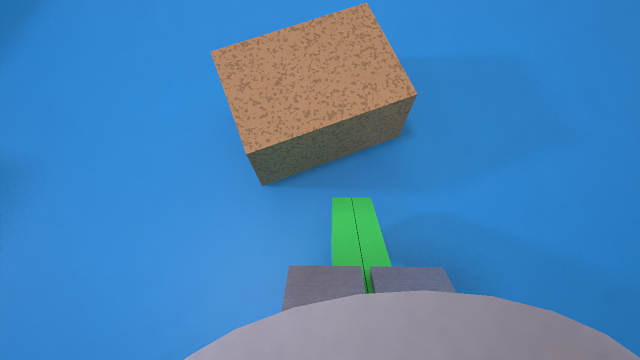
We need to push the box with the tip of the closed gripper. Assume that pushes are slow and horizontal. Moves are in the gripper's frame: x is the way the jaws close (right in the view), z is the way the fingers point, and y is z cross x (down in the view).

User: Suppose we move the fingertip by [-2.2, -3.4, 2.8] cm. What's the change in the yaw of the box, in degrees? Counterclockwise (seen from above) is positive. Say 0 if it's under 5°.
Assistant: -28

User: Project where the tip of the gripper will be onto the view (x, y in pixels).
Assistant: [294, 114]

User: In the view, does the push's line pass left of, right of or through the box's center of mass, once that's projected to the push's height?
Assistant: Left of it

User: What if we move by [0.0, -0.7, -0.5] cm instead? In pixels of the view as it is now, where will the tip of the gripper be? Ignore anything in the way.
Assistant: [351, 206]
